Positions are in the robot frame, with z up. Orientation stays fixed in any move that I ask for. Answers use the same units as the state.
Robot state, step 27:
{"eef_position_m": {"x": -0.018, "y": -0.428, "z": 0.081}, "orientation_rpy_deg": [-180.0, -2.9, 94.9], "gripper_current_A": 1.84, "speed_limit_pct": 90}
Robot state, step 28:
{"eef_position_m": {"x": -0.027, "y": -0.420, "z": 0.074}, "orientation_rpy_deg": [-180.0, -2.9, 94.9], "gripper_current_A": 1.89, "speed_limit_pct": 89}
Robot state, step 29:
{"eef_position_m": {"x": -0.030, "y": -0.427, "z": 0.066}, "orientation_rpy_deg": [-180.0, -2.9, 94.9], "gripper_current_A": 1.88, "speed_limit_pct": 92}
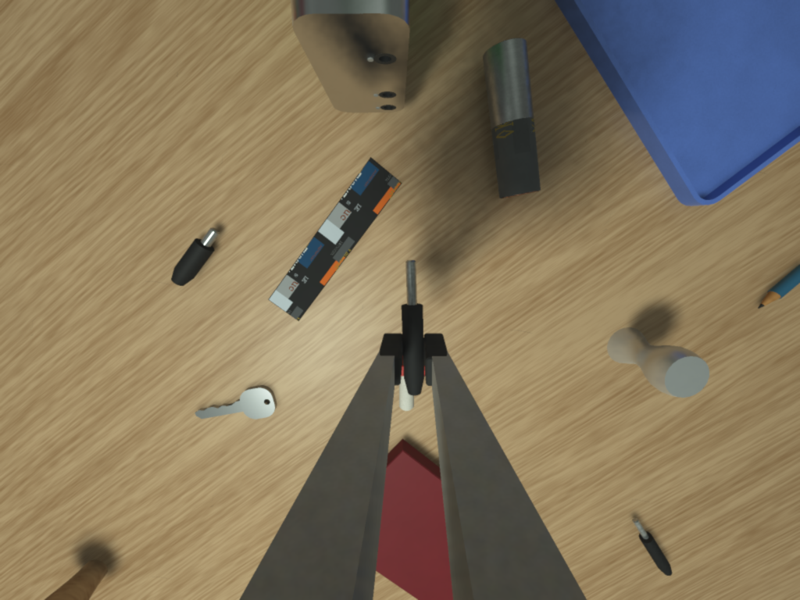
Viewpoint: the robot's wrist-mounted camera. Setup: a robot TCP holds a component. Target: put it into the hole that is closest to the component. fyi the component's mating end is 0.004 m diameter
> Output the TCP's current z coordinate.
0.066
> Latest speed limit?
92%
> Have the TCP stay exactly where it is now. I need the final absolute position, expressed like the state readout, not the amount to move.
{"x": -0.030, "y": -0.427, "z": 0.066}
